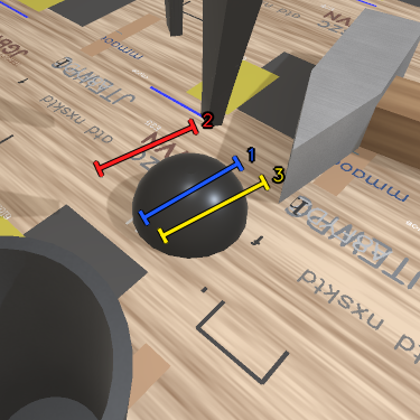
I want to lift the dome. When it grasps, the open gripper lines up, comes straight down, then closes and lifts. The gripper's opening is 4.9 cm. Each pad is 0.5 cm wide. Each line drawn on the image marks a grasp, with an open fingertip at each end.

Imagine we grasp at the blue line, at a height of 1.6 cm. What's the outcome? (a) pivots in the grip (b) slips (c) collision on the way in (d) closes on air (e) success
b
